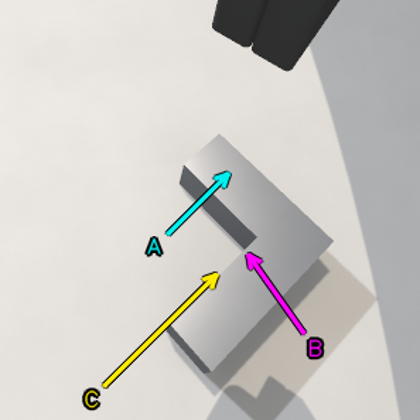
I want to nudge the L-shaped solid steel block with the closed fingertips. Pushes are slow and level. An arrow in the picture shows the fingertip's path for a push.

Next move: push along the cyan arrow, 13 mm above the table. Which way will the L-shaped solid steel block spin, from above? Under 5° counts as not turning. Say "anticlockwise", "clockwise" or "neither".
clockwise
